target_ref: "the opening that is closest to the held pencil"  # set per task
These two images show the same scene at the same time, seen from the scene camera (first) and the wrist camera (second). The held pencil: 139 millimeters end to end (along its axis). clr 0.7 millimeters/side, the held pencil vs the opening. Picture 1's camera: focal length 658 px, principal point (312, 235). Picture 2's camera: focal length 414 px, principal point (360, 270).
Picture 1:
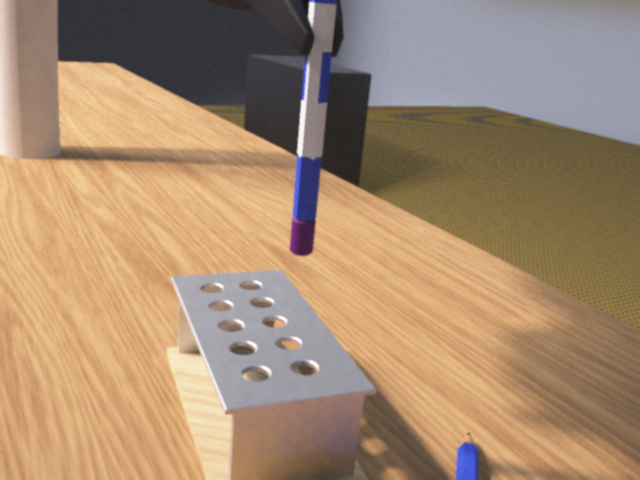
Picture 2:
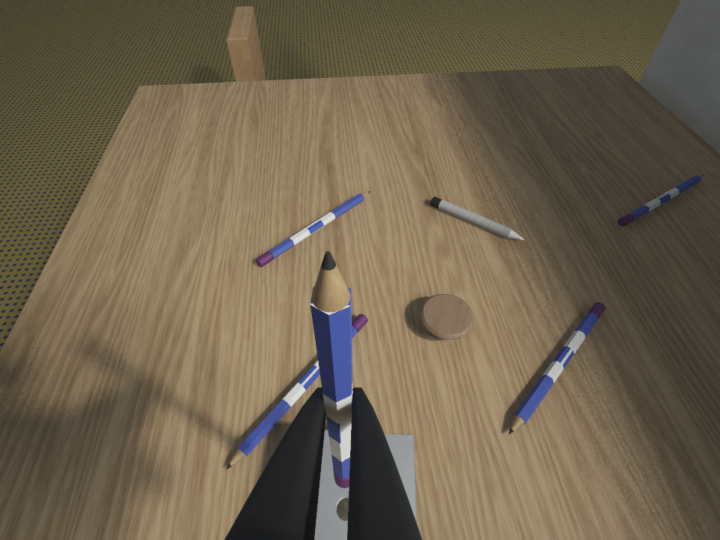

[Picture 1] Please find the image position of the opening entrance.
(288, 343)
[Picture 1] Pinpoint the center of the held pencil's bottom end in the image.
(301, 252)
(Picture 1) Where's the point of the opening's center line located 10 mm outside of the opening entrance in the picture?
(290, 320)
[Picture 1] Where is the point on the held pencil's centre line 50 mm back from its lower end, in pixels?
(312, 117)
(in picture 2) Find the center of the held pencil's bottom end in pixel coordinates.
(344, 477)
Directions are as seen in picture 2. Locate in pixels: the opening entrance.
(346, 508)
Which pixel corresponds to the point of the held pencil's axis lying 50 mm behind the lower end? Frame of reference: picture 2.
(341, 435)
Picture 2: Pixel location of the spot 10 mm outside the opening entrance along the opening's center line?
(346, 504)
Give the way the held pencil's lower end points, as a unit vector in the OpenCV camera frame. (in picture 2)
[-0.01, 0.66, 0.75]
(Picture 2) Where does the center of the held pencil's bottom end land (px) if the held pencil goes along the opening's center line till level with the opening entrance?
(346, 498)
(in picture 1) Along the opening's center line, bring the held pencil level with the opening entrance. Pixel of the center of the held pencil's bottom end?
(292, 348)
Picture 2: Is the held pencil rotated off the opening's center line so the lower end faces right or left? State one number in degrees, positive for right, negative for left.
0
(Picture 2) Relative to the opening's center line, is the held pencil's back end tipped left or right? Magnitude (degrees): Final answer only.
0°
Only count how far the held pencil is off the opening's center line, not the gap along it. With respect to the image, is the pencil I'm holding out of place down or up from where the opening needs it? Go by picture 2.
up
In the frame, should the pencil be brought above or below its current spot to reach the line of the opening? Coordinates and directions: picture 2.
Below
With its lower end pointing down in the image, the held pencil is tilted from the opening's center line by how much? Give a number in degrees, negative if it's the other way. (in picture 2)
1
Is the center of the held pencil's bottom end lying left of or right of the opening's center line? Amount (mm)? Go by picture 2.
0 mm
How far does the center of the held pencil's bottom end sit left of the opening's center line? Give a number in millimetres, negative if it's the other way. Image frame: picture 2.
0
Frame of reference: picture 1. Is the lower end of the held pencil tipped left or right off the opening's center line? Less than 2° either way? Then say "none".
none
